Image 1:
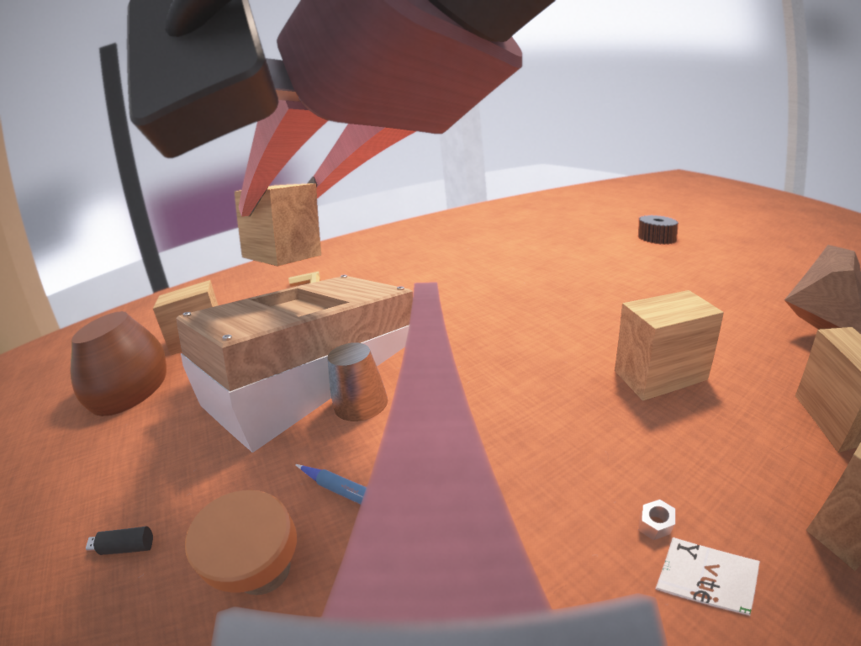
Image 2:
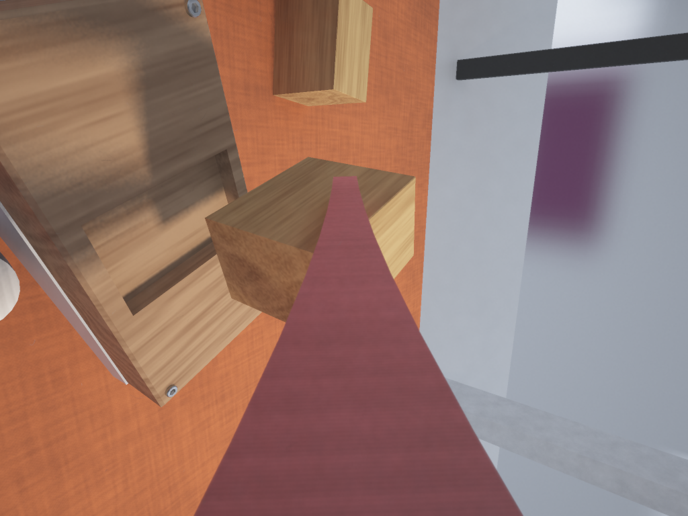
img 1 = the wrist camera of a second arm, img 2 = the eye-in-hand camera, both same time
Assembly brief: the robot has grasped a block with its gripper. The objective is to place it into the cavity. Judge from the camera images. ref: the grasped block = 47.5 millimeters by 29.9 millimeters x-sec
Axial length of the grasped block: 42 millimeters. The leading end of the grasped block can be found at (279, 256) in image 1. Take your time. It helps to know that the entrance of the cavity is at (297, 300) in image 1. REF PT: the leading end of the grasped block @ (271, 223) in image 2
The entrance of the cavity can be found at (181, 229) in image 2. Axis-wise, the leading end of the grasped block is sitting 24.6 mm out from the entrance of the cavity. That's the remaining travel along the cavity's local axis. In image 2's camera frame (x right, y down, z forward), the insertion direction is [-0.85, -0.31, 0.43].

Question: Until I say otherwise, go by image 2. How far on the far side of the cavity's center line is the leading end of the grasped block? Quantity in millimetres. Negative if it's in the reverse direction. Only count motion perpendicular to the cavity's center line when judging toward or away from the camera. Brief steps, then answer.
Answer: Image 2: leading end at (271, 223), cavity at (181, 229)
Image 1: leading end at (279, 256), cavity at (297, 300)
Let g be the gap along the axis, d the offset away from image 2's camera, and s the offset downward in image 2
s ≈ -12.7 mm
In image 2 it looks 24.6 mm out along the axis: 0.66 g + 0.75 d + 0.05 s = 24.6
In image 1 it looks 27.5 mm out along the axis: 0.97 g + 0.25 d - 0.06 s = 27.5
Solving: g = 24.4 mm, d = 12.1 mm
Answer: +12.1
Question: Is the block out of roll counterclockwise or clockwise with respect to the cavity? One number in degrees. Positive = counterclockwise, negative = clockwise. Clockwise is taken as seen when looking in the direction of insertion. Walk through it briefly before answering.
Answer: Across its leading end, its midline runs from (262, 183) to (279, 259)
Matched to the cavity, that would run from (260, 184) to (280, 258)
So it's rolled about 2° clockwise
Answer: -2
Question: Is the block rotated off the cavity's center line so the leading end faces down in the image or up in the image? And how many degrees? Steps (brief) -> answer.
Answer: Leading end at (271, 223)
10 mm back along its center line: (293, 230)
If it were straight, that would be at (294, 232)
The difference has a component of 1.3 px up in the image
At about 3.04 px/mm, that's 1.3 / 3.04 = 0.4 mm
Its tail end leans asin(0.4 / 10) = 2° that way, so its leading end points down in the image
Answer: down, 2°
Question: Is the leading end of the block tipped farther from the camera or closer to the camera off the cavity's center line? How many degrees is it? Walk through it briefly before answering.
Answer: If it were straight, the block would be seen about 52° from end-on
It's seen about 50° from end-on
Its tail end leans 52 - 50 = 2° closer to the camera, so its leading end points farther from the camera
Answer: farther, 2°
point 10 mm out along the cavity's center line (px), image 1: (296, 284)
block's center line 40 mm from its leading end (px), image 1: (273, 190)
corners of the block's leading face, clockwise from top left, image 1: (241, 257), (281, 248), (321, 255), (277, 266)
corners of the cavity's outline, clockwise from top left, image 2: (80, 225), (226, 149), (247, 231), (133, 315)
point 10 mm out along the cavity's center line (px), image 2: (202, 237)
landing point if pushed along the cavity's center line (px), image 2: (220, 205)
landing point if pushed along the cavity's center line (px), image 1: (282, 295)
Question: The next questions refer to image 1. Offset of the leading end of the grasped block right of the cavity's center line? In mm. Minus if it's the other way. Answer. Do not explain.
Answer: -9.1
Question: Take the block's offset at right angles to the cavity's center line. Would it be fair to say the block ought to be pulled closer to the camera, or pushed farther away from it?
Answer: pulled
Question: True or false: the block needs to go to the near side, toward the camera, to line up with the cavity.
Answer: True
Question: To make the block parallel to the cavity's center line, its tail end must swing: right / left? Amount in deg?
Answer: right, 3°
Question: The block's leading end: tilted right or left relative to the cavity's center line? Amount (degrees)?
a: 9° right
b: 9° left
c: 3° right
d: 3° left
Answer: c
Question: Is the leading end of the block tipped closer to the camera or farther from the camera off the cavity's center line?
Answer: farther
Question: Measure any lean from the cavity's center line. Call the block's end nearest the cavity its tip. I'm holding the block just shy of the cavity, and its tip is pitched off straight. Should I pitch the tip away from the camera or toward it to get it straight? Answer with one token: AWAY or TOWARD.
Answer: TOWARD
